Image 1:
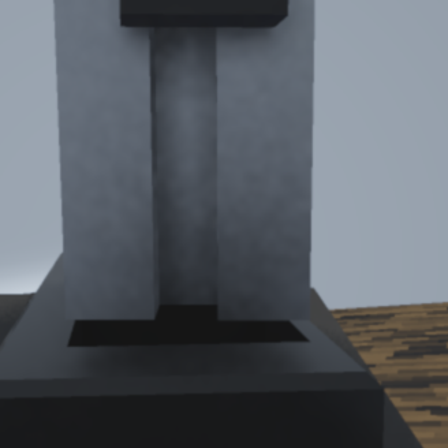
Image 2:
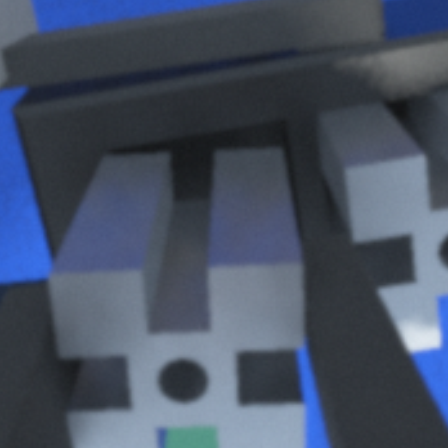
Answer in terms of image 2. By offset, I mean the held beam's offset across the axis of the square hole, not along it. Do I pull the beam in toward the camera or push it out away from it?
Pull it in toward the camera, 1.7 mm.
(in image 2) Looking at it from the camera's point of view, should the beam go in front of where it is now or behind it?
front
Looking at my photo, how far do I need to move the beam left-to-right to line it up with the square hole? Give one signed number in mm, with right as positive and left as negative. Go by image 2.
+2.6 mm
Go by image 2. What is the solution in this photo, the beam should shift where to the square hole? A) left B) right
B
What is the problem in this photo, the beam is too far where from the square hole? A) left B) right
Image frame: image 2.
A
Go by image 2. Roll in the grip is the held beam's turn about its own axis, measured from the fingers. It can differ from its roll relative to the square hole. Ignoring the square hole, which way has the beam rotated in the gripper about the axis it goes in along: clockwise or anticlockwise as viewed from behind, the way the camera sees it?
clockwise
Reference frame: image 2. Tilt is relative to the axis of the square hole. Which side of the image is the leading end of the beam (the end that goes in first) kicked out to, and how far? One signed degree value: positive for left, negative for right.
-2.0°
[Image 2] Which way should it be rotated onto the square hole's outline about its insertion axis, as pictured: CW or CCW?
CCW
